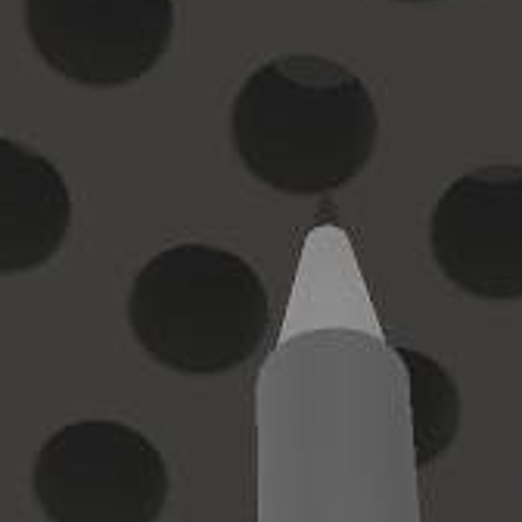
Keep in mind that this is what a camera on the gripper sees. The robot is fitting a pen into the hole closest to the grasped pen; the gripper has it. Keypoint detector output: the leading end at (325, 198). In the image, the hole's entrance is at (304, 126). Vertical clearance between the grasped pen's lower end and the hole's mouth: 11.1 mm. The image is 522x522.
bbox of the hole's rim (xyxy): [232, 57, 375, 194]
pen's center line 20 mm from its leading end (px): (332, 374)
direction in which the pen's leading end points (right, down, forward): [-0.04, -0.69, 0.72]
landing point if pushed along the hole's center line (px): (331, 151)
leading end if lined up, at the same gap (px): (296, 173)
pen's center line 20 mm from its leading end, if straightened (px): (312, 298)
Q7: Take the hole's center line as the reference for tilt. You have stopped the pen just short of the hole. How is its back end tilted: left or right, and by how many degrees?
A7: Right, 6°
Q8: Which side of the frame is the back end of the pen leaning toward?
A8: Right
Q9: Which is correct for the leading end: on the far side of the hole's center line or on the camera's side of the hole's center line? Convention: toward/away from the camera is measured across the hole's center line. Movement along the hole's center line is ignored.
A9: far side
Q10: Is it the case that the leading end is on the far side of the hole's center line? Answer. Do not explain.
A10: yes
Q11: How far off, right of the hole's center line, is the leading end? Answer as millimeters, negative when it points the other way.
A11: 2.4
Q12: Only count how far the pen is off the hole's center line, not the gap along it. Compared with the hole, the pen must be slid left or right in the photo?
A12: Left
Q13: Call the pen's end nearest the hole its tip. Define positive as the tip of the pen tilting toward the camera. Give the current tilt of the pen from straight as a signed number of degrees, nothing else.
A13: 17
